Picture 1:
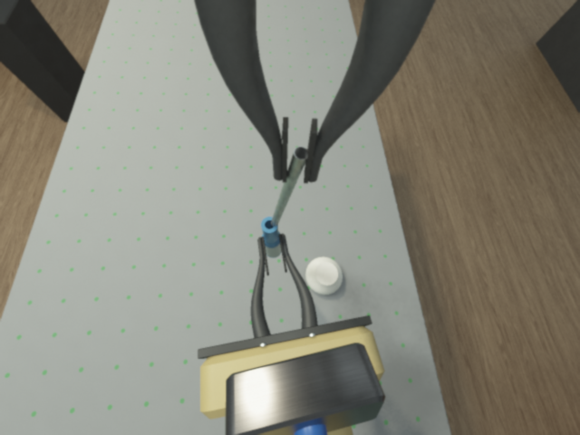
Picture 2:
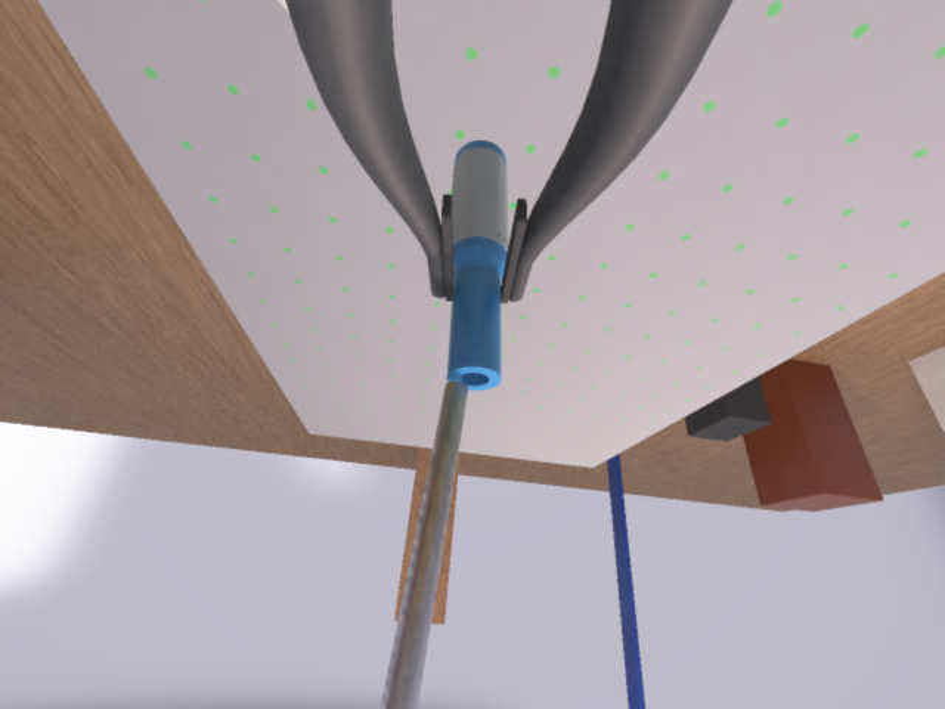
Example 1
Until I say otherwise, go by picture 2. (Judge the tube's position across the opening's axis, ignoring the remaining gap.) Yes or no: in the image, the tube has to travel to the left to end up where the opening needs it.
No

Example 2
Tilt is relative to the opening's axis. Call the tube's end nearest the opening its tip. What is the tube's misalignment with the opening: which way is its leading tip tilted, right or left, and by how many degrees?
Right, 6 degrees

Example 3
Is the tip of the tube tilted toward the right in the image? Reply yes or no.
yes

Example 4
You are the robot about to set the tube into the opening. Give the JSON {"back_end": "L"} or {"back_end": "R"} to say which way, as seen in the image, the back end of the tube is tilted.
{"back_end": "L"}

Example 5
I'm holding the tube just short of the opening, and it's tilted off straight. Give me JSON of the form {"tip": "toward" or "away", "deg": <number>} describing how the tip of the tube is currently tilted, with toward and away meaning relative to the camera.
{"tip": "away", "deg": 7}
